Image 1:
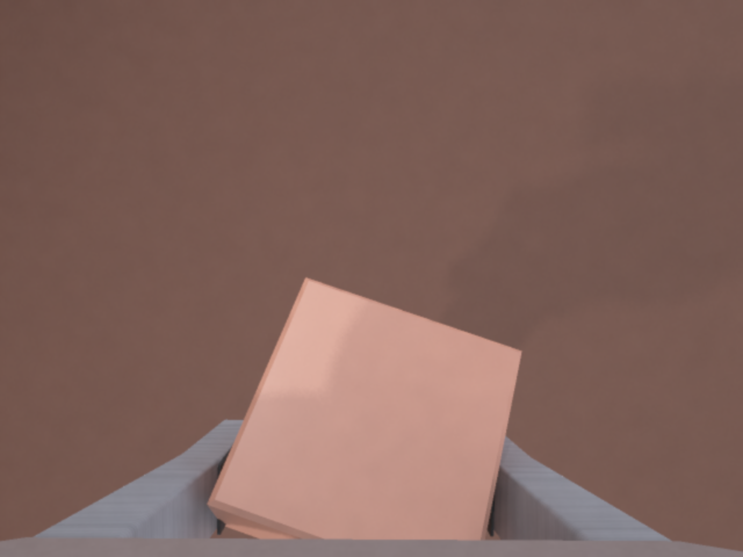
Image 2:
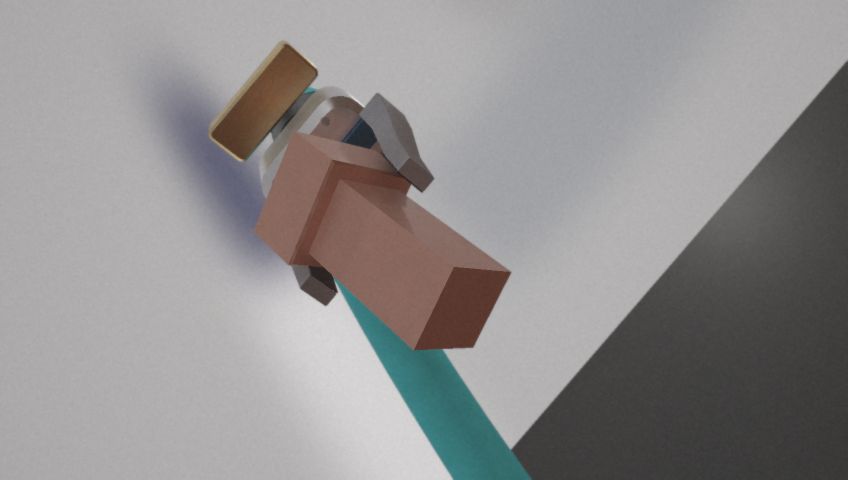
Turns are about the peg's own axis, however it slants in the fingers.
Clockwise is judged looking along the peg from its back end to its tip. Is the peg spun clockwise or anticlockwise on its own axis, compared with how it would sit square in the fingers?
clockwise

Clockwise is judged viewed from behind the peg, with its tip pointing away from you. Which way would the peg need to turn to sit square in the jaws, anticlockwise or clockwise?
anticlockwise

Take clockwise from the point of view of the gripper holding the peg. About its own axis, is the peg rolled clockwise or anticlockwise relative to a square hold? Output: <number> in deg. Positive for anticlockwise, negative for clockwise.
-17.2
